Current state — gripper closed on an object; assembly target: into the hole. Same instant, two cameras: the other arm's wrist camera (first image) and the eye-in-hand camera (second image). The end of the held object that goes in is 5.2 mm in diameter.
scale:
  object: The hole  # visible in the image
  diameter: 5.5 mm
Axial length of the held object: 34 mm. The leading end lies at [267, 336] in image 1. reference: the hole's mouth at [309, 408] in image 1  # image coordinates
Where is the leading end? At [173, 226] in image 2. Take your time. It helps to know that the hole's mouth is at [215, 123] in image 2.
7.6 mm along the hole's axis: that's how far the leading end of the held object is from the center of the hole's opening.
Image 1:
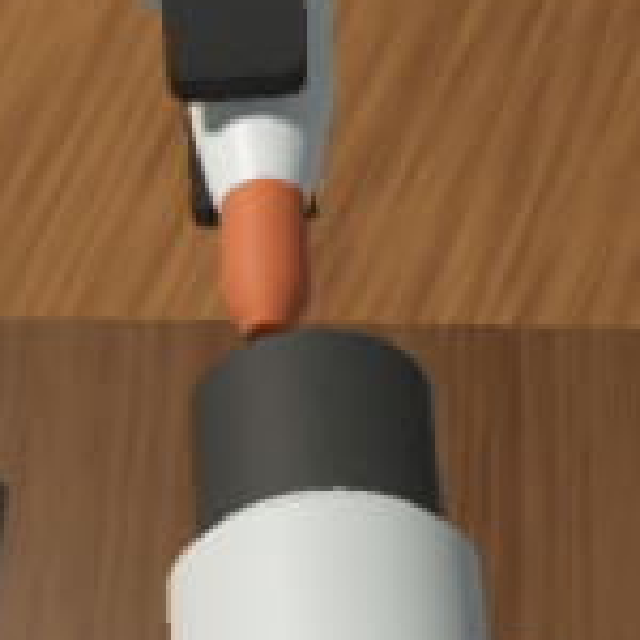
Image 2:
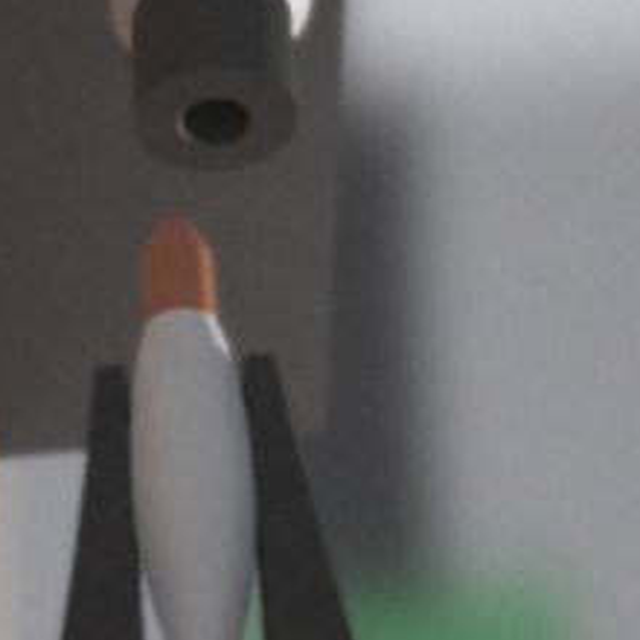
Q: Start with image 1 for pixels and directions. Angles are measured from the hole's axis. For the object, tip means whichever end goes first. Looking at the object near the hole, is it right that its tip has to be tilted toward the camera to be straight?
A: Yes
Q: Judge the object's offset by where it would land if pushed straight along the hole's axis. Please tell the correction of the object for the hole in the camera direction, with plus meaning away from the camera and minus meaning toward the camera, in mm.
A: -3.6 mm
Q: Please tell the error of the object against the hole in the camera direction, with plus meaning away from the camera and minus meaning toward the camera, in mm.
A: +3.6 mm
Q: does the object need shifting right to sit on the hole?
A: yes
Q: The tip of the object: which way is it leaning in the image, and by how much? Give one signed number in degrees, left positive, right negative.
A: 2°
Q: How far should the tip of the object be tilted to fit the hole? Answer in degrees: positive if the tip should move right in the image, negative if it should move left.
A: +2°
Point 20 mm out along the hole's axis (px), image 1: [286, 112]
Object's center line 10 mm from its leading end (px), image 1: [262, 190]
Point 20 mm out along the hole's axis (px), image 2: [226, 359]
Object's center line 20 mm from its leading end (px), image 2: [191, 466]
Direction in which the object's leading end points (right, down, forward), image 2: [-0.06, -0.95, 0.31]
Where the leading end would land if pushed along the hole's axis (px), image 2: [171, 142]
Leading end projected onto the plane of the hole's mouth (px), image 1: [275, 450]
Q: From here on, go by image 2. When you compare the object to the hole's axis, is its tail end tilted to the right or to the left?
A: Right
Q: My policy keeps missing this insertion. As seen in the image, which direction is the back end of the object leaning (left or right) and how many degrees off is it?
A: Right, 2 degrees
